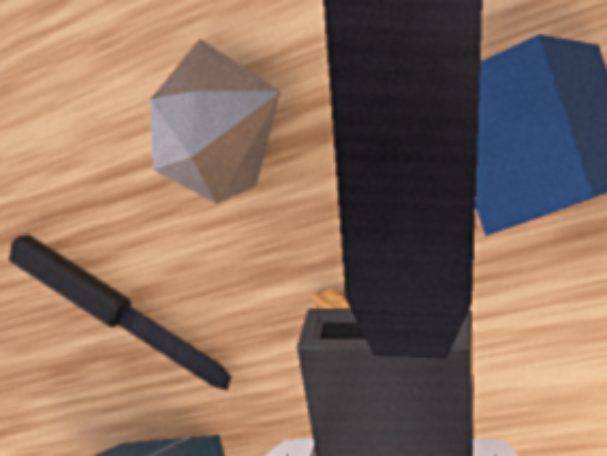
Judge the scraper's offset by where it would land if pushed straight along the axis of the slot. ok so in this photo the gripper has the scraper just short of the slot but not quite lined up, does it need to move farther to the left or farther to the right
farther to the left
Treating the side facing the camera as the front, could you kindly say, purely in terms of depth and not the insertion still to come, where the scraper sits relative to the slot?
In front of it
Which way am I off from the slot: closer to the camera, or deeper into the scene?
Closer to the camera.
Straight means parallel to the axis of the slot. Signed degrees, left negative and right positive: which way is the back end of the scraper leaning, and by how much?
+3°
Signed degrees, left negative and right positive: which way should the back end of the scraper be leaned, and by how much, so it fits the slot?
-3°
